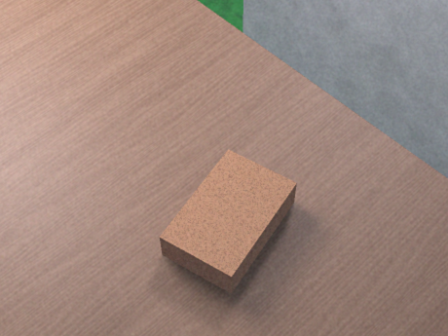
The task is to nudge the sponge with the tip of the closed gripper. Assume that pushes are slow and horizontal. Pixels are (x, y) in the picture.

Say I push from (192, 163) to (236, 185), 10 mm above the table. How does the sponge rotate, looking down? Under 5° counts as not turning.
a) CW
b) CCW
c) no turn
a
